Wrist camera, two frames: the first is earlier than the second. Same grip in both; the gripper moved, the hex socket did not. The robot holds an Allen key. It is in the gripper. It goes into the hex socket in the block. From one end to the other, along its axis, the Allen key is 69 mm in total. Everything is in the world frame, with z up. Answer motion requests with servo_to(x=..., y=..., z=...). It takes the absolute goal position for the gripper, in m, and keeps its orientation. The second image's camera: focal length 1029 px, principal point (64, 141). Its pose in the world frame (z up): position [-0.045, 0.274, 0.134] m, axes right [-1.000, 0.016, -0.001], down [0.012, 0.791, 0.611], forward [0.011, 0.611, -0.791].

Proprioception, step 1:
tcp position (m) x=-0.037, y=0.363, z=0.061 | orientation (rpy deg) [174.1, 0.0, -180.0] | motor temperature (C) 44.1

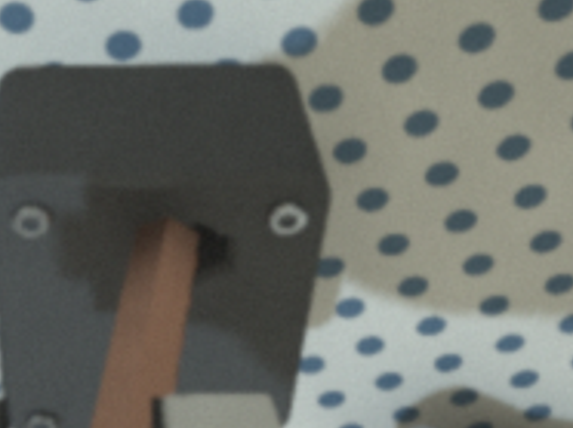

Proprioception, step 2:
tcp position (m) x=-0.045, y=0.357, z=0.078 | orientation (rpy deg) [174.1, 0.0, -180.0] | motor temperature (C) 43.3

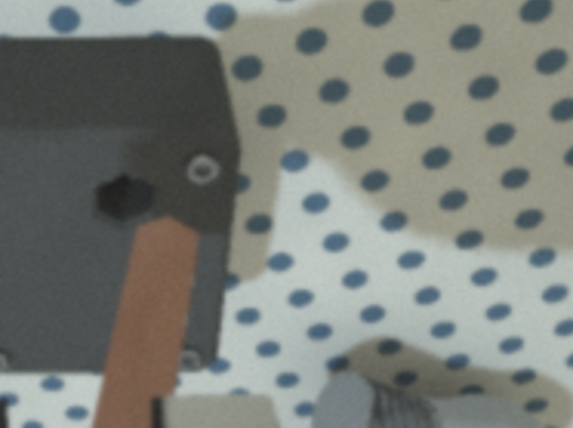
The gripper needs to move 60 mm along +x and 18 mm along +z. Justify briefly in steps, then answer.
Now at x=-0.045, y=0.357, z=0.078
Move by x=0.060, y=0.000, z=0.018
x: -0.045 + 0.060 = 0.015
y: 0.357 + 0.000 = 0.357
z: 0.078 + 0.018 = 0.096
Answer: servo_to(x=0.015, y=0.357, z=0.096)
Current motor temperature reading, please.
43.3 C
